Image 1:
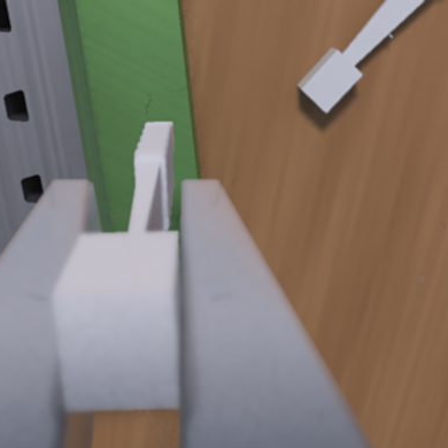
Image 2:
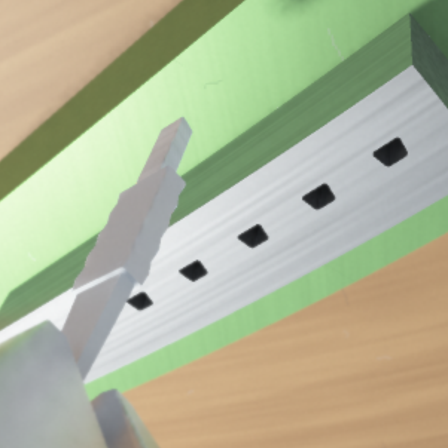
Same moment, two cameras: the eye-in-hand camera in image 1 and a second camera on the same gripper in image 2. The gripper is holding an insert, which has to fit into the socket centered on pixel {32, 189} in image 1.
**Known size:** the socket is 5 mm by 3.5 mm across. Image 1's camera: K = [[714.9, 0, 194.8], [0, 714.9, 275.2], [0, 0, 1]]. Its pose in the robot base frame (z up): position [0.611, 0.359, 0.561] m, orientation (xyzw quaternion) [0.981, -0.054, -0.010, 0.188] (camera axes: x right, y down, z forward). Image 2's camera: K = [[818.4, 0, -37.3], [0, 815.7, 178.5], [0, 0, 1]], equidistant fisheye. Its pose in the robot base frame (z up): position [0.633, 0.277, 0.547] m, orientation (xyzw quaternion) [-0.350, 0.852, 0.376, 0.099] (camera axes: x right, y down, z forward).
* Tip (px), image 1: (164, 136)
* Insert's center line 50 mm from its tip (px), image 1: (141, 240)
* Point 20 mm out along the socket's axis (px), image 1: (2, 226)
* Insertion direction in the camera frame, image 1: [0.00, -0.37, 0.93]
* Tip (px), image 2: (178, 129)
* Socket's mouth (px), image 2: (319, 197)
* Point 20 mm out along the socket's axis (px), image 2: (303, 287)
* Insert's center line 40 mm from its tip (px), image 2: (88, 326)
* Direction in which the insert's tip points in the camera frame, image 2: [0.43, -0.57, 0.70]
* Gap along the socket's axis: 0.40 cm
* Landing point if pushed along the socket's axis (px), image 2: (184, 115)
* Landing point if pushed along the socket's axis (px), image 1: (165, 131)

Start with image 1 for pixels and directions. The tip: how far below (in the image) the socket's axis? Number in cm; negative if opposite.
-0.96

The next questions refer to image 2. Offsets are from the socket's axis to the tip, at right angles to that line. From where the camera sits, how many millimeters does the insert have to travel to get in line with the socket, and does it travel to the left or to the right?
23.0 mm, to the right

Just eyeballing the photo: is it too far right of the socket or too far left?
It's too far left.
